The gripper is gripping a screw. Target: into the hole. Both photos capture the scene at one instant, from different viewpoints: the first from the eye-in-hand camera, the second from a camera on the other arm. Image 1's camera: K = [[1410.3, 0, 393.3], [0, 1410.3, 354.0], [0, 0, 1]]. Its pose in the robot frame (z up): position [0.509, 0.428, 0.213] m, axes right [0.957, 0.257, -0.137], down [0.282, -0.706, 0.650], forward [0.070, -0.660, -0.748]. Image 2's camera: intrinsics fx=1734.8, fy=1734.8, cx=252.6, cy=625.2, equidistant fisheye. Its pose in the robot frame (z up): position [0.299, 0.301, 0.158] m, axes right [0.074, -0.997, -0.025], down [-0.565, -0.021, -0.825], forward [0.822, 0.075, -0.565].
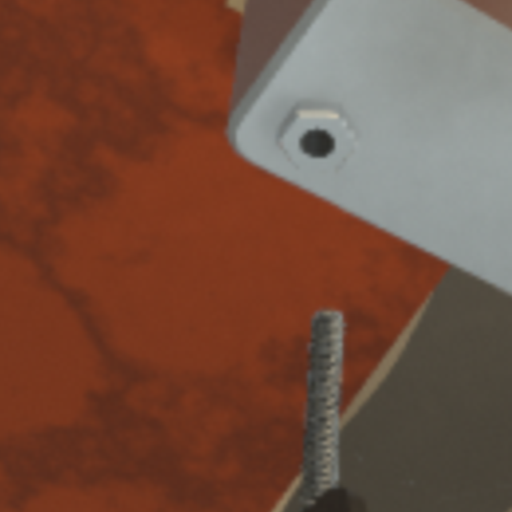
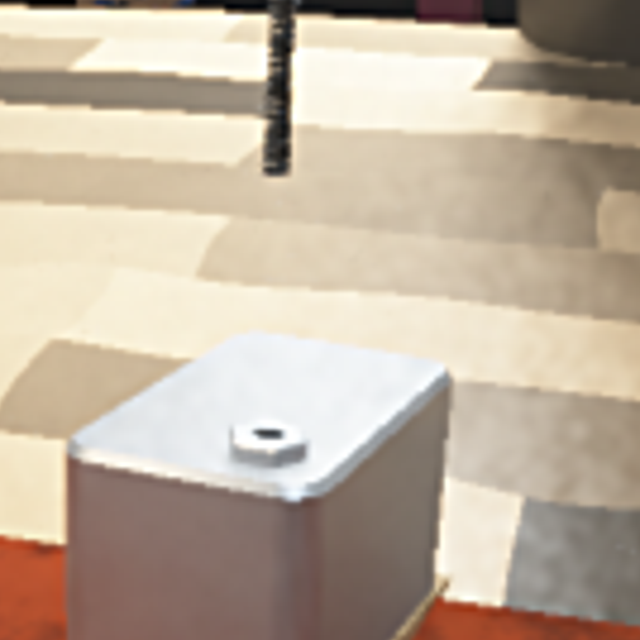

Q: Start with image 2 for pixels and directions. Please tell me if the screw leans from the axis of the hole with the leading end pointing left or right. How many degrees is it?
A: 0°
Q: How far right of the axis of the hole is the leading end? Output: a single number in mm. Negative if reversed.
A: -0.5
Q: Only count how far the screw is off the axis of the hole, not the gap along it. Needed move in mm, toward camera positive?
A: 2.7 mm
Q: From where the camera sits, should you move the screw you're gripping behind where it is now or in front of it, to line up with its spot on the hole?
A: In front
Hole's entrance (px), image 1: [317, 143]
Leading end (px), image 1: [327, 319]
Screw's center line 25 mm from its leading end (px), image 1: [318, 479]
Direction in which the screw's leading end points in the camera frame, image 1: [0.01, -0.72, 0.70]
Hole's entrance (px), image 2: [268, 433]
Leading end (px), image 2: [276, 175]
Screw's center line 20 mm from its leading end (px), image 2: [282, 22]
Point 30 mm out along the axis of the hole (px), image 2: [278, 215]
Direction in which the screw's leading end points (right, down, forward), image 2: [-0.04, 0.90, 0.44]
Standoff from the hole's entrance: 34.7 mm
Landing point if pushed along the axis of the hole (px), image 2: [265, 426]
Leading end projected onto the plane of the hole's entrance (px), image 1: [337, 143]
